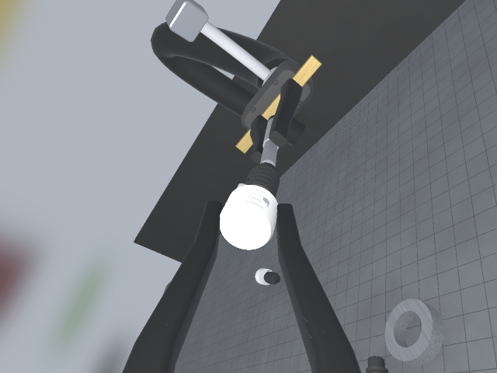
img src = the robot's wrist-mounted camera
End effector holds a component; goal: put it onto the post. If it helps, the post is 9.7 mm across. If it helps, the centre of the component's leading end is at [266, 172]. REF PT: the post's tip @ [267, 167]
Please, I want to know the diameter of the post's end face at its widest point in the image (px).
16 px
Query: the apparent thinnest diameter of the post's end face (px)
14 px
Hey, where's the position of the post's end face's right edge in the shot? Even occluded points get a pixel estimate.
[275, 168]
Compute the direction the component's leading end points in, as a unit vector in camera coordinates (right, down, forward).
[0.21, -0.47, 0.86]
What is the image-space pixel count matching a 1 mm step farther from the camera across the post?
1.5
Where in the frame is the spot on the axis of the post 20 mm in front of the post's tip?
[265, 180]
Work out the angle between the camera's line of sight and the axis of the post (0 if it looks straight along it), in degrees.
23 degrees
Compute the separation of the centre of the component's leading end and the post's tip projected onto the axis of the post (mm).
9 mm
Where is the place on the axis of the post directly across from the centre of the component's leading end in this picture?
[266, 172]
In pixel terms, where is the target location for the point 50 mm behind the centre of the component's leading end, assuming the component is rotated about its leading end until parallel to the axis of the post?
[259, 213]
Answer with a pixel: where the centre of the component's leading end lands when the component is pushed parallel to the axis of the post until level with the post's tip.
[267, 167]
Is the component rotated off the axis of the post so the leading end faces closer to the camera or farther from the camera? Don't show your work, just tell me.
closer
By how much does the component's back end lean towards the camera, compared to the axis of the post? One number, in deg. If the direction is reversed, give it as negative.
-3
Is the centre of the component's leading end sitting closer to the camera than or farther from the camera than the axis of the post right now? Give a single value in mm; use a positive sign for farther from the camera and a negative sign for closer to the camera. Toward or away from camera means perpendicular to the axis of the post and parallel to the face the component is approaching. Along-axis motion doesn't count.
0
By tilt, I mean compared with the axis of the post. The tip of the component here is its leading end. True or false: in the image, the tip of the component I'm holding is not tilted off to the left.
True
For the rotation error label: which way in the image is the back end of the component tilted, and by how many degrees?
Left, 5°
